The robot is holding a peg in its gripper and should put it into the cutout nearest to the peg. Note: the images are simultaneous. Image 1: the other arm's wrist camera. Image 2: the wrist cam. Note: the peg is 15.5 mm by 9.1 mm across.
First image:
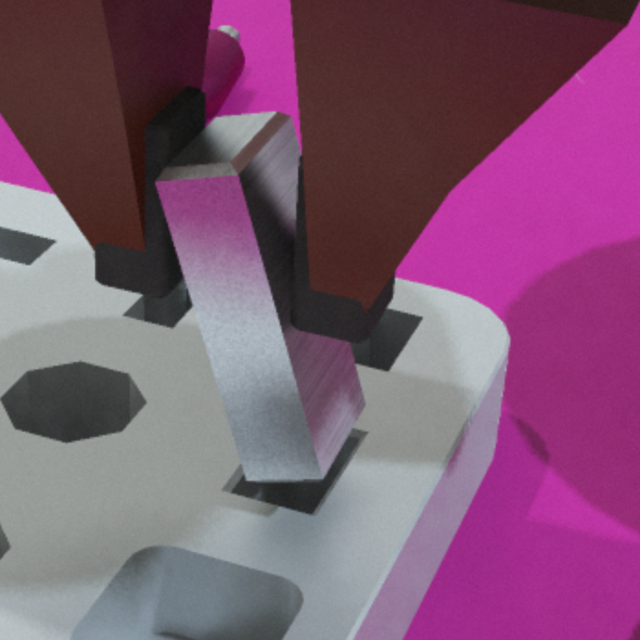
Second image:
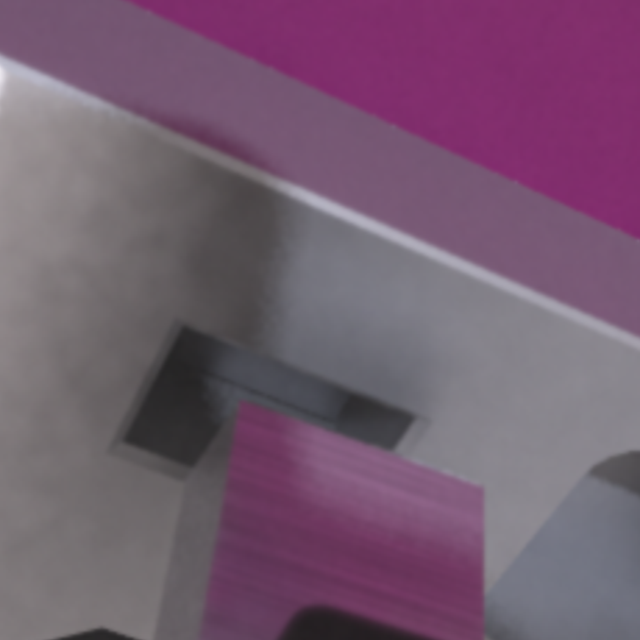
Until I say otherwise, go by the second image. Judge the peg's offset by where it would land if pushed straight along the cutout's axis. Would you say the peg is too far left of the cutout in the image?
No
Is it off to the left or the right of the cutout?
right
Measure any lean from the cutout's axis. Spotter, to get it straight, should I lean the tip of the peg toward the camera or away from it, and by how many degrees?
Away from the camera, 16°
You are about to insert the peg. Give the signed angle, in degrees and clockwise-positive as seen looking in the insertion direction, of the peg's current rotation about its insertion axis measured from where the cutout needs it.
-2°
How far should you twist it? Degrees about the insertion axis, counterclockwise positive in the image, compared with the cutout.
-2
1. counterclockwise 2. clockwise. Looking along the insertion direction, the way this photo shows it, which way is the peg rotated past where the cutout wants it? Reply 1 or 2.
1
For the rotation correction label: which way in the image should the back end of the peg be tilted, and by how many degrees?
Right, 8°
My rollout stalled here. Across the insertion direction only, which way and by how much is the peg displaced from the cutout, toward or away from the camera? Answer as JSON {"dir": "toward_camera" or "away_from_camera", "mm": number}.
{"dir": "toward_camera", "mm": 1}
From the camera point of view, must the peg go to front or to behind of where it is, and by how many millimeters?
To behind, 1 mm
